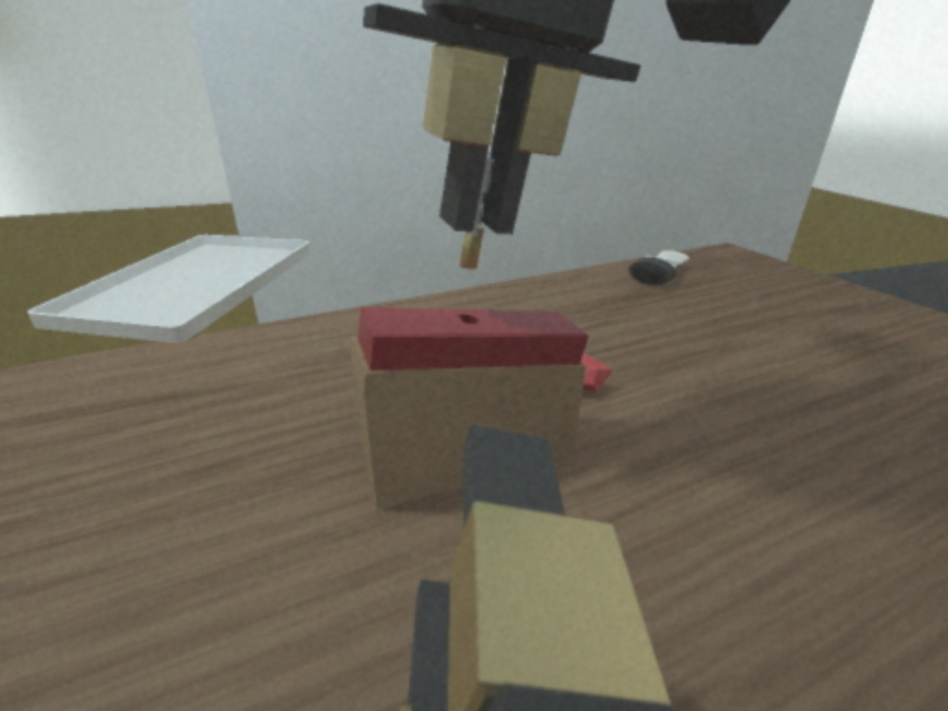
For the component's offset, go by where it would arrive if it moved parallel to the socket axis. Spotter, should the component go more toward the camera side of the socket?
Yes
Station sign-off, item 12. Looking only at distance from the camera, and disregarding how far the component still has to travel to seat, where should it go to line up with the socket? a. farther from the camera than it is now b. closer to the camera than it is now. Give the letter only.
b
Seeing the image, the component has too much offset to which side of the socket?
The left
